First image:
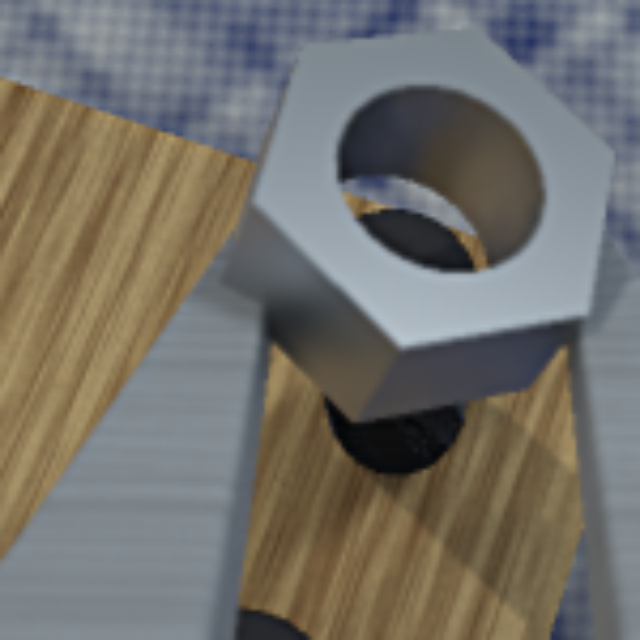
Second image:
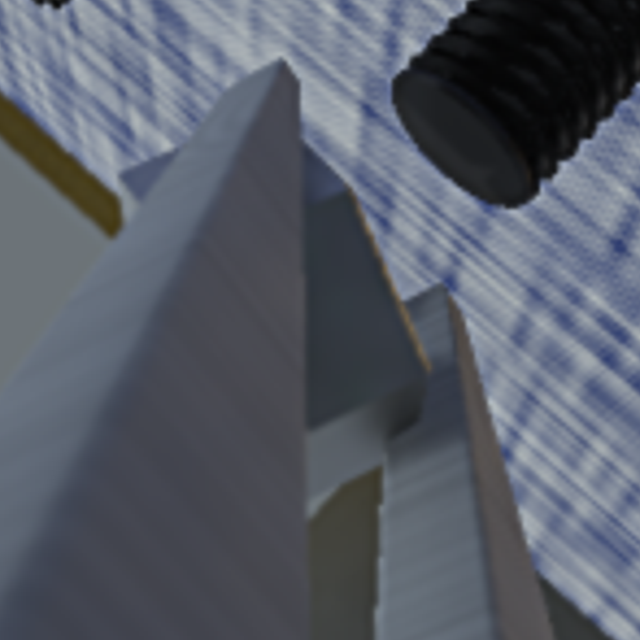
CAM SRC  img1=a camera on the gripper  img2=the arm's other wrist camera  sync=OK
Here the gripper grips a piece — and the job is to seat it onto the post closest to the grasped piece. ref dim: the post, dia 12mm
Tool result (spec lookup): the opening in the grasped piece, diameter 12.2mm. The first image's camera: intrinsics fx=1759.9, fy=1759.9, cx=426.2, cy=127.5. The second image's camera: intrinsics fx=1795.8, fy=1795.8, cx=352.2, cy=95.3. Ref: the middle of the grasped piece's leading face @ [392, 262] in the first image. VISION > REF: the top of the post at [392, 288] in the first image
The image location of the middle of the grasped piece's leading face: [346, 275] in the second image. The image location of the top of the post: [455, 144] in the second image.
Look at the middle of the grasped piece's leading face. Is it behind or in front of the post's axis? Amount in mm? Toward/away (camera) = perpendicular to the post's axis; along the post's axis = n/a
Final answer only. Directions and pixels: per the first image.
In front, 2.0 mm

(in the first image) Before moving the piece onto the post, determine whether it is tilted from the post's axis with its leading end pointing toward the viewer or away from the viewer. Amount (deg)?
Toward, 11 deg

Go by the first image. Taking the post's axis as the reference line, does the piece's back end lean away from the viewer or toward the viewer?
Away

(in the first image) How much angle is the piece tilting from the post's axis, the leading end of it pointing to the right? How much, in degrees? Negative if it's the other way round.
-17

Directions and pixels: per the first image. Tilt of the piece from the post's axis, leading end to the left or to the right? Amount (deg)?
Left, 17 deg
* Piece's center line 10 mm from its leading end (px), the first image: [441, 178]
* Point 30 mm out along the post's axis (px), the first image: [387, 115]
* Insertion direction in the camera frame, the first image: [-0.01, 0.38, 0.93]
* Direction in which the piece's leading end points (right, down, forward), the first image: [-0.29, 0.53, 0.80]
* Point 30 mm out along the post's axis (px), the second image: [114, 492]
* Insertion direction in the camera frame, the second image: [0.67, -0.65, 0.35]
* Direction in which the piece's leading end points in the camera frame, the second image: [0.88, -0.39, 0.28]
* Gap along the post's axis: 11.6 mm
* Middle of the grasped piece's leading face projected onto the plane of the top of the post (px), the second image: [472, 146]
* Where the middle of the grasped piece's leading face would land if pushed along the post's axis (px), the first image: [394, 317]

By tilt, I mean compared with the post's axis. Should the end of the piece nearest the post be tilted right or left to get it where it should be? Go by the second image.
left

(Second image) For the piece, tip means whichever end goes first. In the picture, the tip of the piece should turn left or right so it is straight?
left

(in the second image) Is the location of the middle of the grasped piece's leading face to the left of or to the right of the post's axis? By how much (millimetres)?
Right, 0.8 mm
